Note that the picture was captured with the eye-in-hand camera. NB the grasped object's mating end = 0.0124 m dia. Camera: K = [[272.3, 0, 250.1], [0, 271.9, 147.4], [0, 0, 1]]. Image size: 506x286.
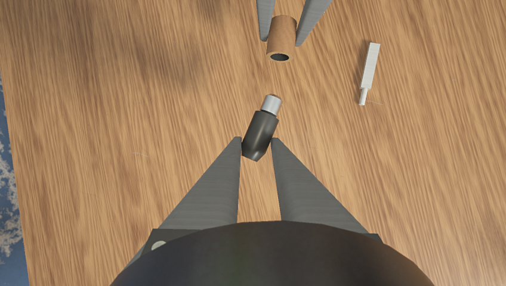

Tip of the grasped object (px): [275, 96]
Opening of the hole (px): [279, 57]
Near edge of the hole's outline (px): [280, 53]
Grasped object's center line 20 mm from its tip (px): [263, 124]
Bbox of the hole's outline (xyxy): [270, 53, 289, 61]
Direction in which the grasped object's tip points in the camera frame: [0.39, -0.92, 0.07]
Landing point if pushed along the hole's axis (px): [279, 56]
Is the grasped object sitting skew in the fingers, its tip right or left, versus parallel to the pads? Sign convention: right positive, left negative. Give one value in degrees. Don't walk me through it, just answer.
21
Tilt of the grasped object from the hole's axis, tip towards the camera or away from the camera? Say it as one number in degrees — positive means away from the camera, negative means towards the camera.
2
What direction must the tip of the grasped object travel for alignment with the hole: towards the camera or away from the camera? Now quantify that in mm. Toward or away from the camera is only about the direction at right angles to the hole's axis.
0.9 mm away
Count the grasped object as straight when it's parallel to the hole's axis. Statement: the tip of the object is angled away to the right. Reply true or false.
true
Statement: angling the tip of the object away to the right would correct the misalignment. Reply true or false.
false
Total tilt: 17°
